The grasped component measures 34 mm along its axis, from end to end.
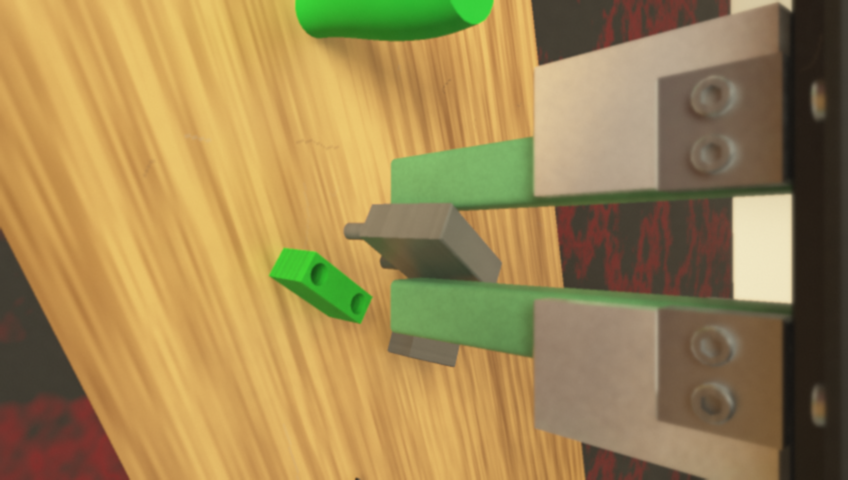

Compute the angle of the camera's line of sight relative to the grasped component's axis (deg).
48°
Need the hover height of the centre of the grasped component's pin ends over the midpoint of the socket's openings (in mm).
0.2 mm
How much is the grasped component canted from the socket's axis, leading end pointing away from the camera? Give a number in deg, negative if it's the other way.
-1
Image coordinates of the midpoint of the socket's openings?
(339, 289)
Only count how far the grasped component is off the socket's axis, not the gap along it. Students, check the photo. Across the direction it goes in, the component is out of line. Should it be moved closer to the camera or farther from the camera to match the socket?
Closer
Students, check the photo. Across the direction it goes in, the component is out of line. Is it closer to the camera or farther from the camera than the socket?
Farther
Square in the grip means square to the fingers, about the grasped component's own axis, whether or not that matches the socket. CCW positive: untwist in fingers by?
+29°
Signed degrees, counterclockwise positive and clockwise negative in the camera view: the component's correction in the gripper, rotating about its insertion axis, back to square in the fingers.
29°
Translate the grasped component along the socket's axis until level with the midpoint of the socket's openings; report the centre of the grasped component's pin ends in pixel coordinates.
(365, 246)
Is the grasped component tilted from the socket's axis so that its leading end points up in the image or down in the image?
down
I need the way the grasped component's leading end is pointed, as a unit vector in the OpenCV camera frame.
[-0.81, -0.03, 0.58]
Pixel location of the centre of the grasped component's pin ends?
(366, 246)
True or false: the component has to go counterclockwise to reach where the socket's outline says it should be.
False.
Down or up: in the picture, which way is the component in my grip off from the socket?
up
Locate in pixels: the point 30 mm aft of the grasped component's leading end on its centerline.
(461, 251)
